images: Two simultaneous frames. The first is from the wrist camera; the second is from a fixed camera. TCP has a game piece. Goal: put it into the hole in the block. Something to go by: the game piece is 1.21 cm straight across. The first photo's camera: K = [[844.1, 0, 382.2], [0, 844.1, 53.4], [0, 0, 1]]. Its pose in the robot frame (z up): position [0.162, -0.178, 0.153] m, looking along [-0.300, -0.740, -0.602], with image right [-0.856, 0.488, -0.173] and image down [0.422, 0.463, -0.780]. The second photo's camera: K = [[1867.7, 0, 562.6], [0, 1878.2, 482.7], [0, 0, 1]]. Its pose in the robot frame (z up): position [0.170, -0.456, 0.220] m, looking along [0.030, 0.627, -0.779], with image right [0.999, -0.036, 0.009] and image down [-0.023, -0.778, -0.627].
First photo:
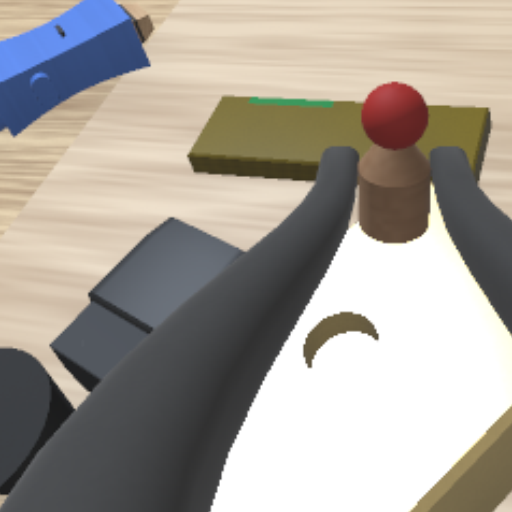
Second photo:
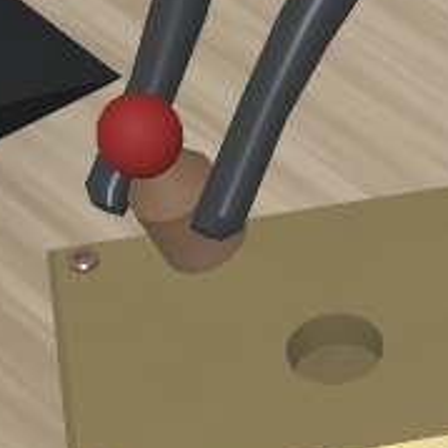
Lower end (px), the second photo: (206, 240)
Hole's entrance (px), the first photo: (340, 345)
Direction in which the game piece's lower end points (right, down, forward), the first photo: [0.00, 0.90, 0.43]
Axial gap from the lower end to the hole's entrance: 22 mm
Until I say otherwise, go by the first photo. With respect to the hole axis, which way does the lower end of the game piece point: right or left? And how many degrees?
Left, 13°
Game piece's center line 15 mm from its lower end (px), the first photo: (394, 148)
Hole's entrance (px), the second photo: (335, 348)
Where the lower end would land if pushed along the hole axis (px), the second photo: (227, 351)
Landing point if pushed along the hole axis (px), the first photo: (413, 301)
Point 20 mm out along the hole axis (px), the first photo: (316, 276)
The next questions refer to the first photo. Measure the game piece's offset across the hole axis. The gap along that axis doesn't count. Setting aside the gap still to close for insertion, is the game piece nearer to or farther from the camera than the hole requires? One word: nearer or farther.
farther
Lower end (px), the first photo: (394, 223)
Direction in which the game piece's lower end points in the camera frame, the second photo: [0.24, 0.52, 0.82]
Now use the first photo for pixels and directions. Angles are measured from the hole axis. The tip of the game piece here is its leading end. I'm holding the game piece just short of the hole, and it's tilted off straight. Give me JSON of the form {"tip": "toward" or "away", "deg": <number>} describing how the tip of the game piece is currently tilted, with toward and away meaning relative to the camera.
{"tip": "toward", "deg": 10}
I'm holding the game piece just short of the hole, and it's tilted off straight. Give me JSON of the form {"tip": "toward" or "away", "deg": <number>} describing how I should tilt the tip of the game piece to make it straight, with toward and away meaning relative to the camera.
{"tip": "away", "deg": 10}
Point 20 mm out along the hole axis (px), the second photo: (322, 247)
